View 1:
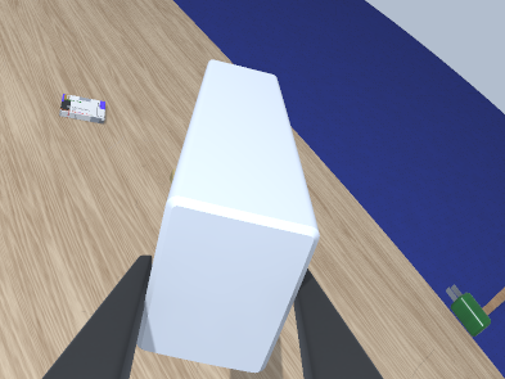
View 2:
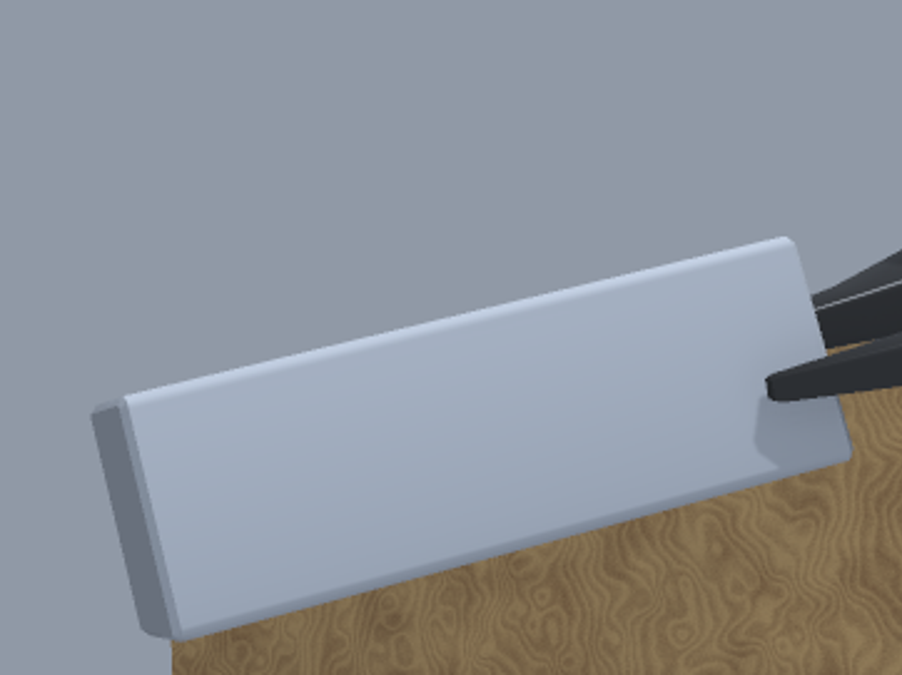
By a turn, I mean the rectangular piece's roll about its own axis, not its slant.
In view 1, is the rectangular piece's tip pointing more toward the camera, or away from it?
Away

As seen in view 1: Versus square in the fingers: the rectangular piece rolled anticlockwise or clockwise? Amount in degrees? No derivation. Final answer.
12° clockwise
